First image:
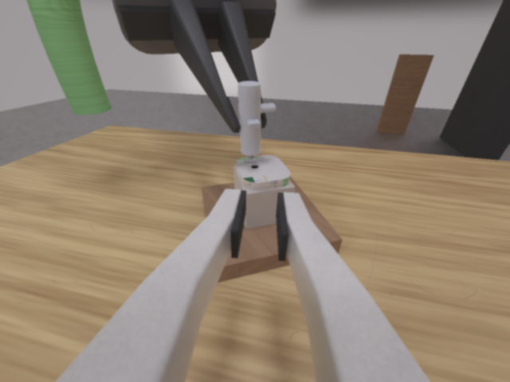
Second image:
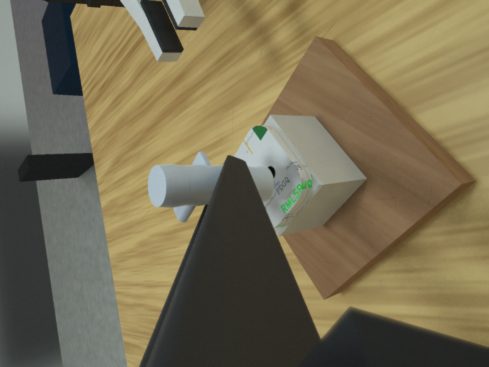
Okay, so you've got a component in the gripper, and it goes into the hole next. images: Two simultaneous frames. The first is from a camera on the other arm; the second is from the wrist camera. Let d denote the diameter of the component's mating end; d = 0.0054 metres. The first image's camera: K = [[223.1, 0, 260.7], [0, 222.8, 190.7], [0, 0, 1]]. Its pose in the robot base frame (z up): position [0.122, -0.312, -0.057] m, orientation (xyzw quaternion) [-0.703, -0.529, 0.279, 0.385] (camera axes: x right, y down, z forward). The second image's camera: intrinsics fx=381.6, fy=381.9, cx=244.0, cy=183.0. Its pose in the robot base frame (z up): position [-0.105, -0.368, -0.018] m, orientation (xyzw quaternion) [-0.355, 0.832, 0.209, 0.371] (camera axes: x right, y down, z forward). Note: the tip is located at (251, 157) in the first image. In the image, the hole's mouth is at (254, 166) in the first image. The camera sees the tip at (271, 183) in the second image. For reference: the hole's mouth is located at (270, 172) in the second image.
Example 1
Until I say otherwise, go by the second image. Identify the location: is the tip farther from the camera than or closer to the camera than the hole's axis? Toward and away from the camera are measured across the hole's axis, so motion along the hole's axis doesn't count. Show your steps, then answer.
The second image: tip at (271, 183), hole at (270, 172)
The first image: tip at (251, 157), hole at (254, 166)
Let g be the gap along the axis, d the offset away from the second image's camera, and s the offset downward in the second image
s ≈ 4.7 mm
In the second image it looks 0.2 mm out along the axis: 0.72 g + 0.69 d - 0.01 s = 0.2
In the first image it looks 7.6 mm out along the axis: 0.89 g - 0.18 d + 0.42 s = 7.6
Solving: g = 5.3 mm, d = -5.2 mm
Answer: Closer

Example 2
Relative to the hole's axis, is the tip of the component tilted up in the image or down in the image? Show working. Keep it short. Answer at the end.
Tip at (271, 183)
50 mm back along its center line: (164, 185)
If it were straight, that would be at (166, 196)
The difference has a component of 10.2 px up in the image
At about 2.9 px/mm, that's 10.2 / 2.9 = 3.5 mm
Its rear end leans asin(3.5 / 50) = 4° that way, so its tip points down in the image
Answer: Down

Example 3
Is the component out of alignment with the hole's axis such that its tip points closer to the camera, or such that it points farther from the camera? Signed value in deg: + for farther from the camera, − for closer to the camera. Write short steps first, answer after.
Tip at (271, 183)
50 mm back along its center line: (164, 185)
If it were straight, that would be at (166, 196)
The difference has a component of 1.4 px farther from the camera
At about 1.38 px/mm, that's 1.4 / 1.38 = 1.0 mm
Its rear end leans asin(1.0 / 50) = 1° that way, so its tip points closer to the camera
Answer: -1

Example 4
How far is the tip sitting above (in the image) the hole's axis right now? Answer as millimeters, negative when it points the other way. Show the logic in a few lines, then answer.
Tip at (271, 183), hole at (270, 172)
Gap along the axis ≈ 5.3 mm
Pushed straight in, it lands at (279, 182)
Its miss has a component of 10.6 px down in the image
Scale that way ≈ 2.27 px/mm
Offset = 10.6 / 2.27 = 4.7 mm
Answer: -4.7
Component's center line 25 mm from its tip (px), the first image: (250, 125)
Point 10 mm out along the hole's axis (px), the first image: (254, 154)
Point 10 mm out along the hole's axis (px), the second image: (253, 174)
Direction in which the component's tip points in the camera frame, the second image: [0.78, -0.02, 0.62]
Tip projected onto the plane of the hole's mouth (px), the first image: (251, 163)

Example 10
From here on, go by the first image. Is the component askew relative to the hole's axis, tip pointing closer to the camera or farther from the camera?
Farther

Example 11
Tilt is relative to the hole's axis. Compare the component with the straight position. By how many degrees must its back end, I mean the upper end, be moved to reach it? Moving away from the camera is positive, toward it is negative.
+4°
